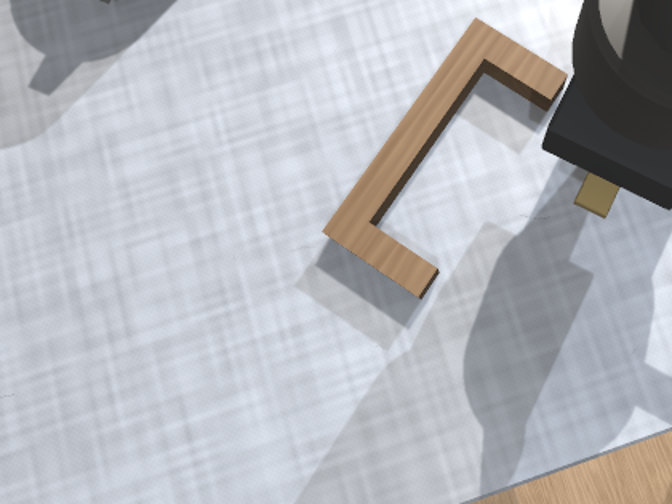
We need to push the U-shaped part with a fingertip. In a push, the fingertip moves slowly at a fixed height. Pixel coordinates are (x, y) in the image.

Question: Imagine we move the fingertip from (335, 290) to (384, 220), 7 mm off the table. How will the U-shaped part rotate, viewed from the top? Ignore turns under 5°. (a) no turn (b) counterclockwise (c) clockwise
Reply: a
